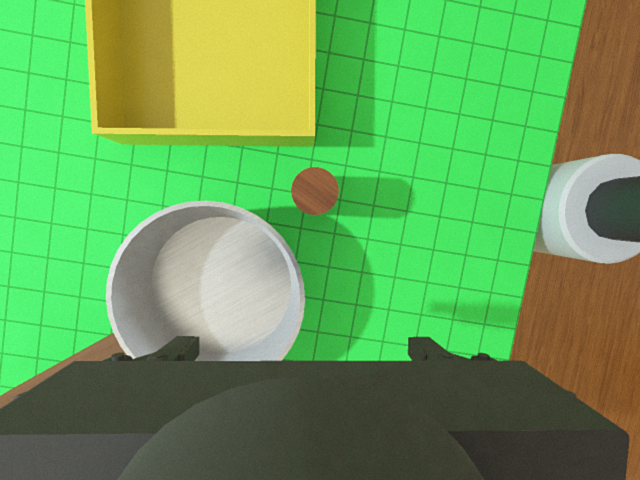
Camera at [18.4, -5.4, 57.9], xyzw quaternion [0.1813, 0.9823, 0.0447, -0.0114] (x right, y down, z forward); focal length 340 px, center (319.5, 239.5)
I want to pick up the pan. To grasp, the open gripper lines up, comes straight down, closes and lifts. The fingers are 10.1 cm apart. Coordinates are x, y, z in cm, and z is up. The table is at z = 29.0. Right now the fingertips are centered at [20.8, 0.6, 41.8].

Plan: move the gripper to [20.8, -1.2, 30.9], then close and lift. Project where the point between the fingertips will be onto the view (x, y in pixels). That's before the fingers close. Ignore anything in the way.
[297, 271]

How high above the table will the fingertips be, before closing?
1.9 cm

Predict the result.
It swings in the fingers, since they grip too far from its center of mass.

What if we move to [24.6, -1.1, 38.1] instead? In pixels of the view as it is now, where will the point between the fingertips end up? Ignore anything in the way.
[235, 317]

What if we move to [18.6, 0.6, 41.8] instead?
[347, 328]

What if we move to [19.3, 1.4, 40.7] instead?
[337, 340]

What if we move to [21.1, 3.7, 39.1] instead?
[319, 376]
